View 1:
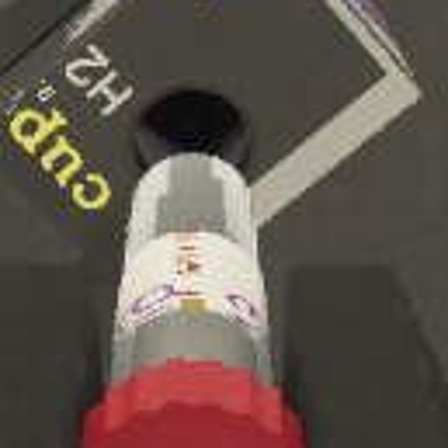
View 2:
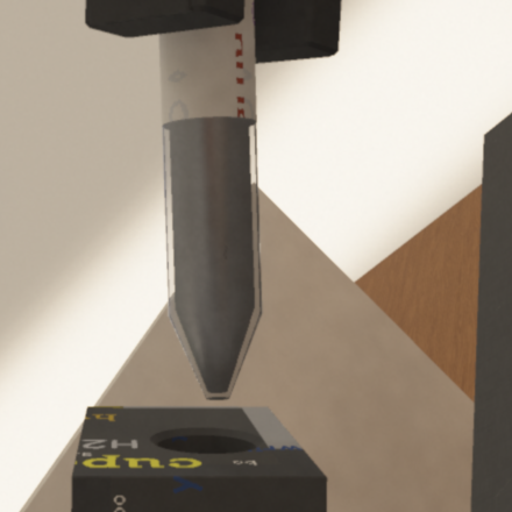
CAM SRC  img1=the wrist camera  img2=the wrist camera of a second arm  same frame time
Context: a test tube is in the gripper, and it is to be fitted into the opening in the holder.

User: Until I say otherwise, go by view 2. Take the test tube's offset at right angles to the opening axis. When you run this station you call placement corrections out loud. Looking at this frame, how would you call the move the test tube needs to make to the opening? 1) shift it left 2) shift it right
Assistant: 1
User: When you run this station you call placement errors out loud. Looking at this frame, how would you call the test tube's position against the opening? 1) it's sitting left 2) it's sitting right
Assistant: 2
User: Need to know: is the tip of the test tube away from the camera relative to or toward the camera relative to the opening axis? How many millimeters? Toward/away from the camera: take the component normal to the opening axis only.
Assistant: toward, 0.9 mm
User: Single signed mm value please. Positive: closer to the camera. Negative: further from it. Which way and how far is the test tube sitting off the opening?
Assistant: 0.9
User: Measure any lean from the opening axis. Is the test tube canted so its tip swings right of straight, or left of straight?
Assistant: Right
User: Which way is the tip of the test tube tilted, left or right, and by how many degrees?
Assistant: Right, 2 degrees
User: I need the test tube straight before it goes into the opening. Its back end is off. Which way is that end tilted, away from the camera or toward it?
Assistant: Away from the camera.
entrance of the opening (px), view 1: (192, 149)
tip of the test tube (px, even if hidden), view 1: (192, 181)
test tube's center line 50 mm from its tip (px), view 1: (191, 397)
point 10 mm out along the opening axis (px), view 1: (192, 182)
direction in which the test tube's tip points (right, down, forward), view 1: [0.02, -0.32, 0.95]
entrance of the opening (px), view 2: (206, 439)
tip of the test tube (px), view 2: (217, 398)
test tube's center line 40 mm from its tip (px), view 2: (207, 58)
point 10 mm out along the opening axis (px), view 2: (207, 356)
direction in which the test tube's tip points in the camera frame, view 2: [0.03, 1.00, 0.02]
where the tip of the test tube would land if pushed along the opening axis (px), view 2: (217, 441)
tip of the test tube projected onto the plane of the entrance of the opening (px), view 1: (192, 164)
